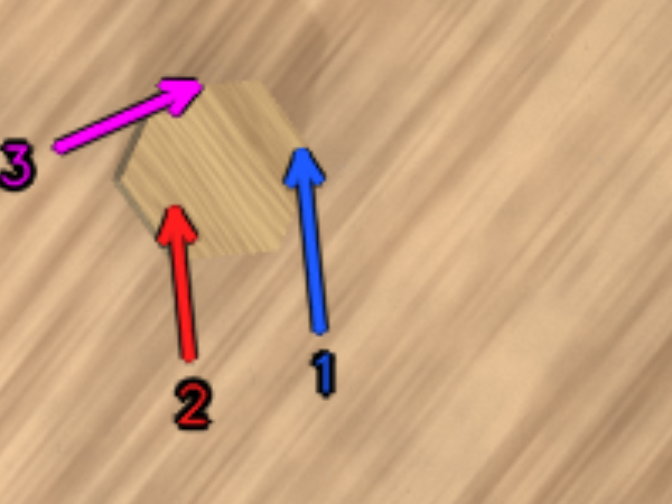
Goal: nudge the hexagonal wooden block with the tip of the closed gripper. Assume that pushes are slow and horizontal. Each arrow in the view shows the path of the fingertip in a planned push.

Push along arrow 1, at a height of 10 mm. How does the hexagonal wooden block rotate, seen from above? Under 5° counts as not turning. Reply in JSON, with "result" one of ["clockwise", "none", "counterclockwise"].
{"result": "counterclockwise"}
